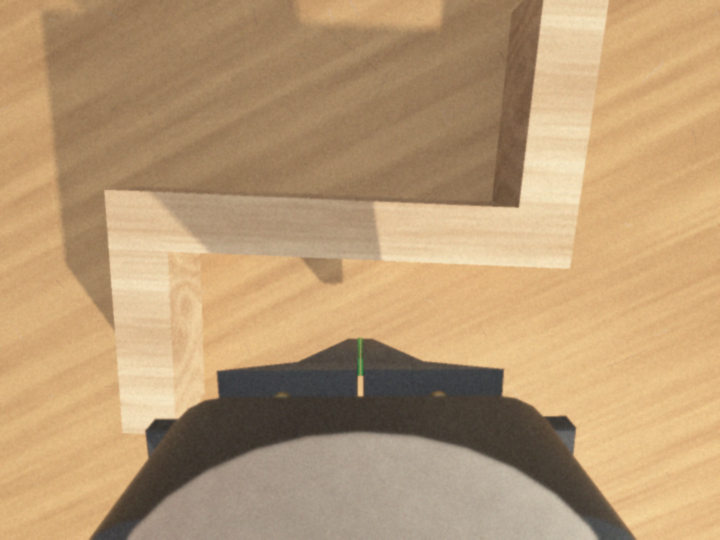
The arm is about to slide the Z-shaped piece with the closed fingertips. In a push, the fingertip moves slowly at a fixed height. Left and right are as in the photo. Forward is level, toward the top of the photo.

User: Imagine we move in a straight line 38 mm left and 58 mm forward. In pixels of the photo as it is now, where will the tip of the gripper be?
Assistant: (247, 185)

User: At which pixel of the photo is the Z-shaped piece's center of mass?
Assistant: (343, 224)

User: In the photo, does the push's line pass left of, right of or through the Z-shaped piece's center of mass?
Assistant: Left of it

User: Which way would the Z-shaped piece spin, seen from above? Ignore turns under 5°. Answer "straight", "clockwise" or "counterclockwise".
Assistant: clockwise
